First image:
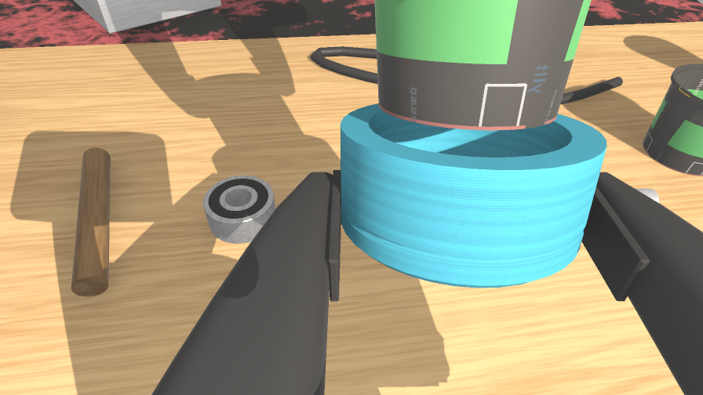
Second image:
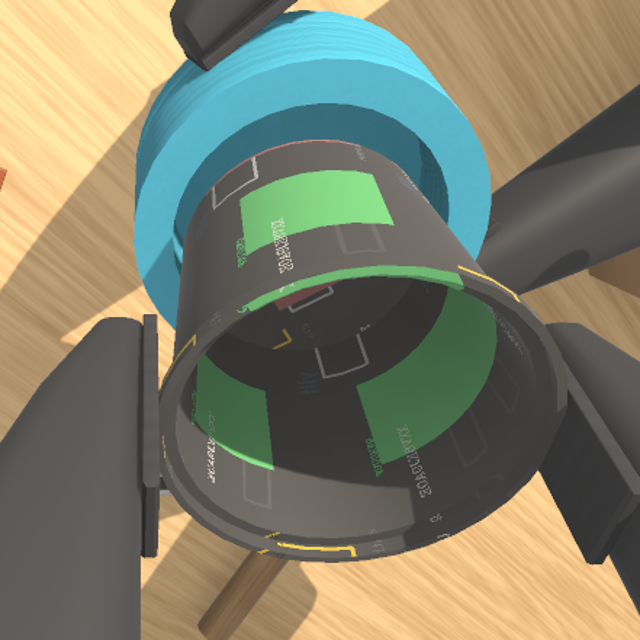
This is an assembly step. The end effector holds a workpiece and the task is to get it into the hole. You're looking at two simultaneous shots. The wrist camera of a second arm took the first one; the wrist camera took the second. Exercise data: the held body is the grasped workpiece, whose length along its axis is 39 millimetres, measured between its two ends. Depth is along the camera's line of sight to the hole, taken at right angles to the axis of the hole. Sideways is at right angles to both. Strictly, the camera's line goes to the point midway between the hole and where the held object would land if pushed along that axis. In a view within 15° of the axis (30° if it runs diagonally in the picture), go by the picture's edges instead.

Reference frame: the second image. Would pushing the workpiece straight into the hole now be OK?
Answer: Yes. It's lined up and straight, so slide it straight in.
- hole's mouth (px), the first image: [465, 124]
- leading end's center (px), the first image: [464, 107]
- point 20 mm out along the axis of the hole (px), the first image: [477, 24]
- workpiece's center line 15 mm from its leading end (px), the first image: [473, 31]
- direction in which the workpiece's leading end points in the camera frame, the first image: [-0.01, 0.91, 0.41]
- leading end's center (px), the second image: [303, 255]
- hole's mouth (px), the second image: [308, 236]
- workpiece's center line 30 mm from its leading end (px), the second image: [339, 385]
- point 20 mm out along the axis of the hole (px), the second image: [331, 312]
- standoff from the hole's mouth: 3.5 mm
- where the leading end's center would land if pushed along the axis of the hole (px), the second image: [300, 243]
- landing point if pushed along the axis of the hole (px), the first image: [462, 123]
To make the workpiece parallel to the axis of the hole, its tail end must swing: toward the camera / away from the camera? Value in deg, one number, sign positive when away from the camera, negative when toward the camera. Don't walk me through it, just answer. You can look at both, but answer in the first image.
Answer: 0
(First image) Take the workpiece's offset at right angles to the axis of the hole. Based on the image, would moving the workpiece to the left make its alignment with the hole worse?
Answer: Yes
